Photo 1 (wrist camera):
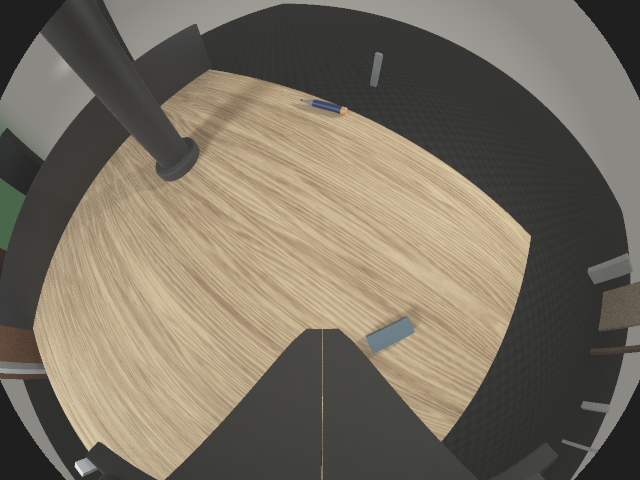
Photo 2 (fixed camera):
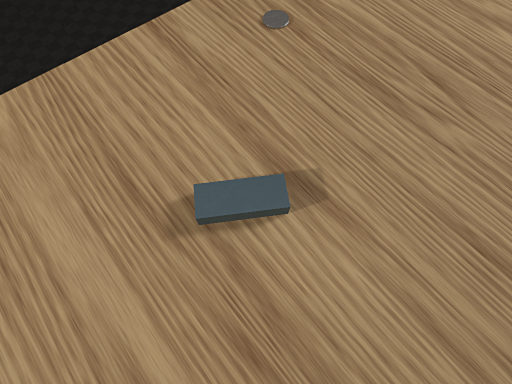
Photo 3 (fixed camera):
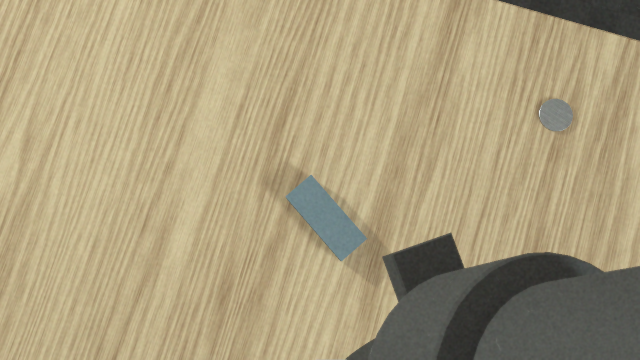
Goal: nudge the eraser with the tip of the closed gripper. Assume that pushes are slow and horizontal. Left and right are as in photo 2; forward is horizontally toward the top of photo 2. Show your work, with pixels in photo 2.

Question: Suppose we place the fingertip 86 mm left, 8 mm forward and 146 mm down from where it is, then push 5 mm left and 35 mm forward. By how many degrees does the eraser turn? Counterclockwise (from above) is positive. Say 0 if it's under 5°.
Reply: Center of mass: (241, 199)
Path: (215, 248) to (210, 191)
Looking along the push, its line passes 18 mm left of the center of mass.
Pushing on the left turns it clockwise.
Answer: -45
